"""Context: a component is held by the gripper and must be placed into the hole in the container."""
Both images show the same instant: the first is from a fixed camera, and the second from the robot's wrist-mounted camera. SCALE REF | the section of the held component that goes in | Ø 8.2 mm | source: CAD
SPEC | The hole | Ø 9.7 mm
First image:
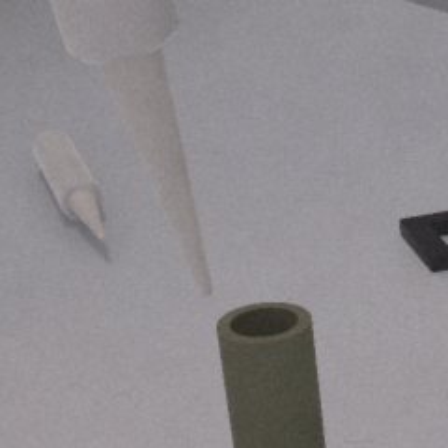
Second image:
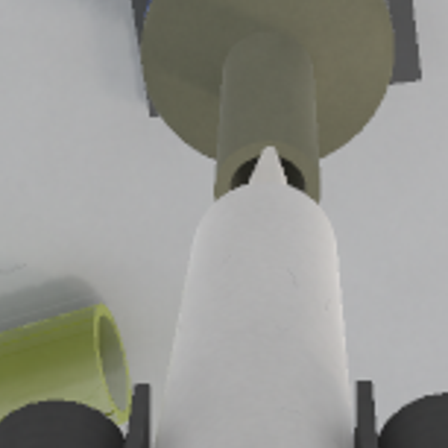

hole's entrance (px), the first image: (264, 322)
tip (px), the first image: (207, 293)
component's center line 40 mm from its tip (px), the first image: (115, 9)
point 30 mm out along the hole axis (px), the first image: (238, 112)
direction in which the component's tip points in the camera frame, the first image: [0.17, 0.76, 0.62]
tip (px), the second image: (269, 152)
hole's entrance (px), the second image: (267, 190)
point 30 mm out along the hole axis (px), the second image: (267, 322)
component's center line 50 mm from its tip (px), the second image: (262, 302)
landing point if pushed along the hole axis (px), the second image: (269, 126)
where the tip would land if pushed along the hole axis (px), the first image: (214, 343)
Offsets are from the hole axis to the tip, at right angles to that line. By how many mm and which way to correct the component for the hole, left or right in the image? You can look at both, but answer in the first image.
7.2 mm right
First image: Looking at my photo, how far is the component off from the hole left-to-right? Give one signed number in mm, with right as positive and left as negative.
-7.2 mm
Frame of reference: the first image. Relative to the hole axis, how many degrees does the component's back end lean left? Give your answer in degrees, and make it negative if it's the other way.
8
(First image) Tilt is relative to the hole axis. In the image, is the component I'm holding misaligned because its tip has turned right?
Yes
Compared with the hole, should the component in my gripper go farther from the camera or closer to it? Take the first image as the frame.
It should go farther from the camera.
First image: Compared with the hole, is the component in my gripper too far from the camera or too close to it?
It's too close to the camera.
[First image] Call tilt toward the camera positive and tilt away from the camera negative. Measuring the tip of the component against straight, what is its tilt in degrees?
-7°
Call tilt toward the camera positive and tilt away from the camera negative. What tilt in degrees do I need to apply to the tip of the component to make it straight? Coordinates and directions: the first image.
+7°
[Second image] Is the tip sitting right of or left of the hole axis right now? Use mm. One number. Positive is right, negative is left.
0.2
